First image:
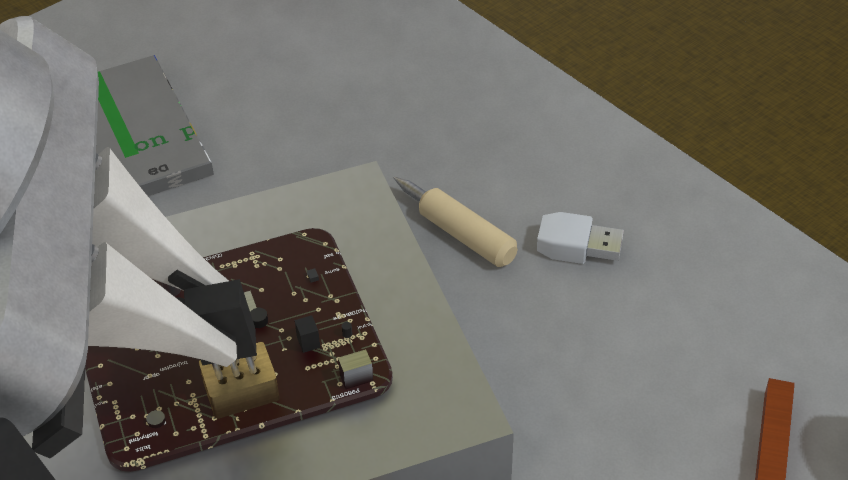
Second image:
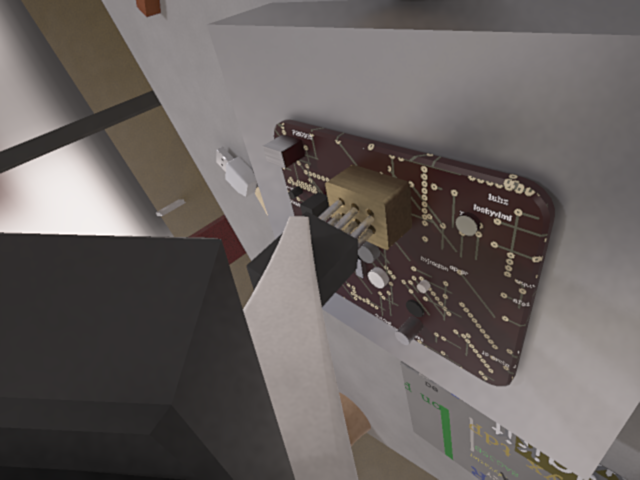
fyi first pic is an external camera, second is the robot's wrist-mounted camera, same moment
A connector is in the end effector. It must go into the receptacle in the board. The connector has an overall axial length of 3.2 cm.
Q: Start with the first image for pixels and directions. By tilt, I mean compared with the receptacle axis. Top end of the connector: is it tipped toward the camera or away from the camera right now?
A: away
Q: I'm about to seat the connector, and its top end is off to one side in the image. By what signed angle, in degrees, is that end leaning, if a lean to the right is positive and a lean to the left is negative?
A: -5.2°
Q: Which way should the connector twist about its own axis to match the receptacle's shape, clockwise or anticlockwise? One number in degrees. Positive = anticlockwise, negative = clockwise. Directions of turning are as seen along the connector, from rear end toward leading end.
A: 12.3
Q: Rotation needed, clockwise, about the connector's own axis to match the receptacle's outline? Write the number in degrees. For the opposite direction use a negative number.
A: -12.3
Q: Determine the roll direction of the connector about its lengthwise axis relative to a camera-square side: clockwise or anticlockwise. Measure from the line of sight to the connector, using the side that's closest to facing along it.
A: clockwise
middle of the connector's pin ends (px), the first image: (236, 367)
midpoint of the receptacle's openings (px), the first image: (237, 369)
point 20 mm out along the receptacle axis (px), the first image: (228, 326)
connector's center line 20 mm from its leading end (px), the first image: (221, 324)
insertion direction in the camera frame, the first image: [0.02, 0.69, 0.73]
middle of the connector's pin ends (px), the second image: (354, 217)
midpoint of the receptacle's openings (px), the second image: (356, 215)
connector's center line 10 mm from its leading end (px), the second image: (332, 240)
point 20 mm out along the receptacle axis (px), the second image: (303, 257)
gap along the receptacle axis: 0.8 mm
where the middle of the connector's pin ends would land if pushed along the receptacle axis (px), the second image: (356, 215)
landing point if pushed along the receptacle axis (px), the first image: (236, 369)
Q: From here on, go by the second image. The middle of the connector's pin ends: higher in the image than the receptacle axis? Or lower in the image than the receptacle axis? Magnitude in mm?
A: lower, 0.1 mm
